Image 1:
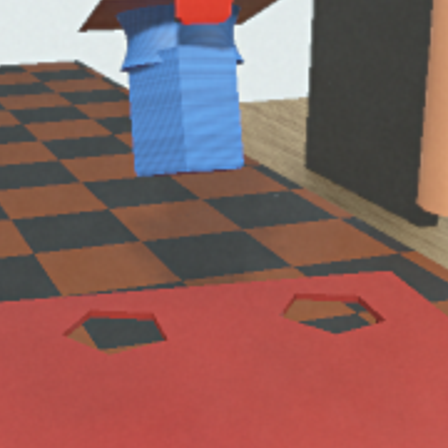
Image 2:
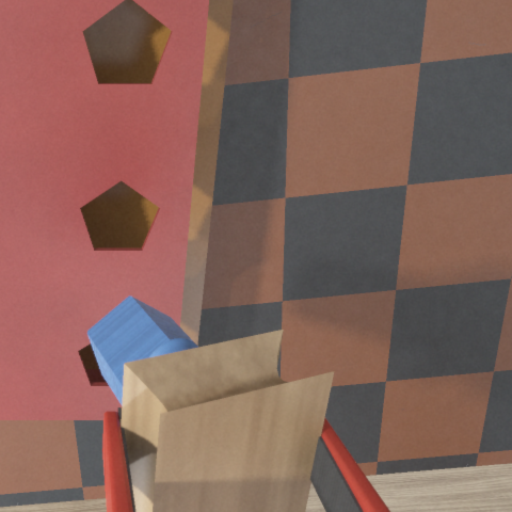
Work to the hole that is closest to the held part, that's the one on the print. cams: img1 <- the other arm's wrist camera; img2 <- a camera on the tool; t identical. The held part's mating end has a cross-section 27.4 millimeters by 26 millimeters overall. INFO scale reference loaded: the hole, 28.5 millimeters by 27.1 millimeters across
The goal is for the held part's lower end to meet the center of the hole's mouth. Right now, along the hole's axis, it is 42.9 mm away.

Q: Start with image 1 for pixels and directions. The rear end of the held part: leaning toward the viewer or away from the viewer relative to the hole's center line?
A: away

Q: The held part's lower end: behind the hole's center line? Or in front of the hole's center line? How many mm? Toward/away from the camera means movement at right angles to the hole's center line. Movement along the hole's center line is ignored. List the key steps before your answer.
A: Image 1: tip at (190, 172), hole at (116, 329)
Image 2: tip at (127, 334), hole at (119, 220)
Let g be the gap along the axis, d the offset away from image 1's camera, and s the offset to the right in image 1
s ≈ 19.2 mm
In image 1 it looks 40.0 mm out along the axis: 0.91 g + 0.42 d - 0.02 s = 40.0
In image 2 it looks -5.9 mm across the axis (right is positive): 0.89 d - 0.46 s = -5.9
Solving: g = 42.9 mm, d = 3.3 mm
Answer: behind, 3.3 mm

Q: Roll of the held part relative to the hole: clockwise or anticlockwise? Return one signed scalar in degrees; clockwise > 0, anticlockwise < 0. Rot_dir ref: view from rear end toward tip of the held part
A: 0

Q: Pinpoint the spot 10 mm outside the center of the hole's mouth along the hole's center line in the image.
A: (116, 295)

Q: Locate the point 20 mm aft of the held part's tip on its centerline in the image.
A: (184, 95)

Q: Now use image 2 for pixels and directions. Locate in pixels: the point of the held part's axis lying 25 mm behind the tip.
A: (166, 385)

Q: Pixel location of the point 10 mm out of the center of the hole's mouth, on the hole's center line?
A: (122, 231)

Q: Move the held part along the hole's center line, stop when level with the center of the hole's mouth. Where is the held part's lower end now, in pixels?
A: (114, 268)

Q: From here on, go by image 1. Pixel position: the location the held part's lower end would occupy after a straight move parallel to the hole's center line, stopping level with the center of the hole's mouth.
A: (187, 325)
